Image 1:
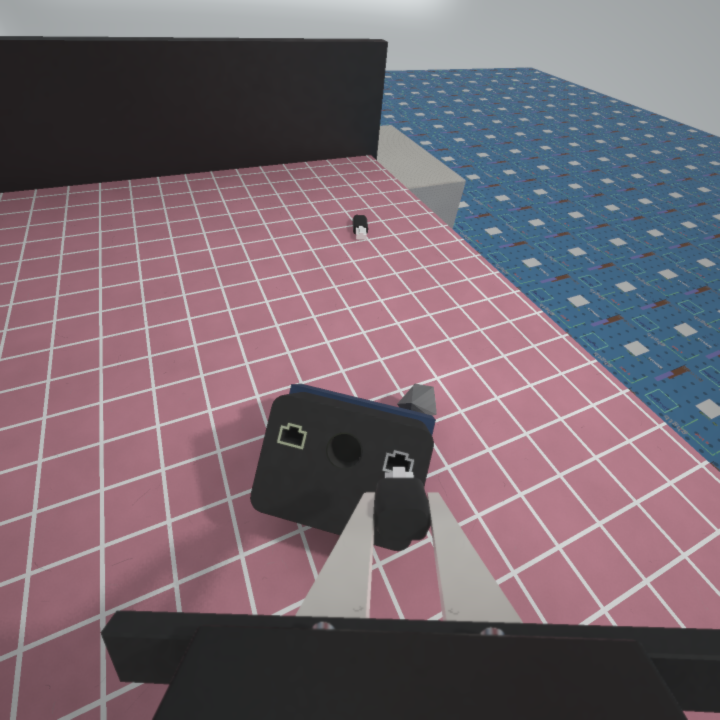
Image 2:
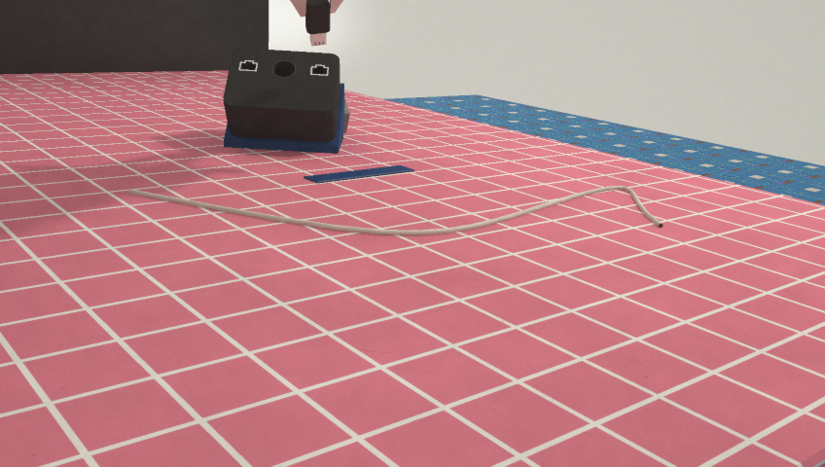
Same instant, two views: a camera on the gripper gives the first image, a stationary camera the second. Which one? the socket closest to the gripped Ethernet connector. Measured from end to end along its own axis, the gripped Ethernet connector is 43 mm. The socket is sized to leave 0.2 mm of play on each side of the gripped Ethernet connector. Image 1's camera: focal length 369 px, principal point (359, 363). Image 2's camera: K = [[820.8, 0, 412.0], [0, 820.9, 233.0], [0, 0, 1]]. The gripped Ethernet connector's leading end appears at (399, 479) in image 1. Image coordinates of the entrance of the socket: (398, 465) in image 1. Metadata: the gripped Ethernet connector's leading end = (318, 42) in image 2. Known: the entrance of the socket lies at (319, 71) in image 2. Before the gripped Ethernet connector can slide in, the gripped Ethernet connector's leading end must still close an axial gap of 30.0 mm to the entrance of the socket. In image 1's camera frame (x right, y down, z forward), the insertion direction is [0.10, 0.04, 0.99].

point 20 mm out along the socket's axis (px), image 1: (398, 475)
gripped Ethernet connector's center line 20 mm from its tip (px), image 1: (400, 497)
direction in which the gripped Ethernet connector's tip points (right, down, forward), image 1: [0.08, -0.01, 1.00]
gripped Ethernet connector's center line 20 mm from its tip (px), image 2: (317, 23)
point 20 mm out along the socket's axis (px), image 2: (318, 52)
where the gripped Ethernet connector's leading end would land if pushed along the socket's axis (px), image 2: (319, 70)
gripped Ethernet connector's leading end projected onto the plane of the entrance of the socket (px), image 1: (398, 463)

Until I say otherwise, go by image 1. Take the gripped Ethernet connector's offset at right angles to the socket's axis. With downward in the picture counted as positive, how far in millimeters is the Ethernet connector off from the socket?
-1 mm

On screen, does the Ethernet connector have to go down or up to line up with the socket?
Down

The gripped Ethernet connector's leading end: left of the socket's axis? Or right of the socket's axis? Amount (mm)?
0 mm

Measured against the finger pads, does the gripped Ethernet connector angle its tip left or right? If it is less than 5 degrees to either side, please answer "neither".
neither

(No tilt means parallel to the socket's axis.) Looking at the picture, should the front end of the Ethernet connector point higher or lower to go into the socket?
lower

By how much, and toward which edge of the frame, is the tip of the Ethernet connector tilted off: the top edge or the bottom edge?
3° toward the top edge

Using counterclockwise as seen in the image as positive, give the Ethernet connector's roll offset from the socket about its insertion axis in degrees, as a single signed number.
15

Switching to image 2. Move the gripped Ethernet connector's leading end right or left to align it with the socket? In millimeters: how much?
0 mm
